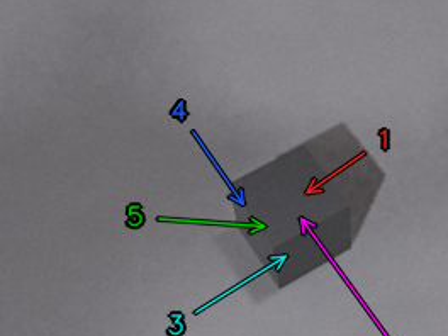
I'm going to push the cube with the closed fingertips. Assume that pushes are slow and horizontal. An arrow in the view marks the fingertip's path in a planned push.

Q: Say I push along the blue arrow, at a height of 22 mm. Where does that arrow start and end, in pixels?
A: From (192, 131) to (243, 204)

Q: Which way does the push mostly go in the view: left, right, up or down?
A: down

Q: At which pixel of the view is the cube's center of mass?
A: (291, 217)

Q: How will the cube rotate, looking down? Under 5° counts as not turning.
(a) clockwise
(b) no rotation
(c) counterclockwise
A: c
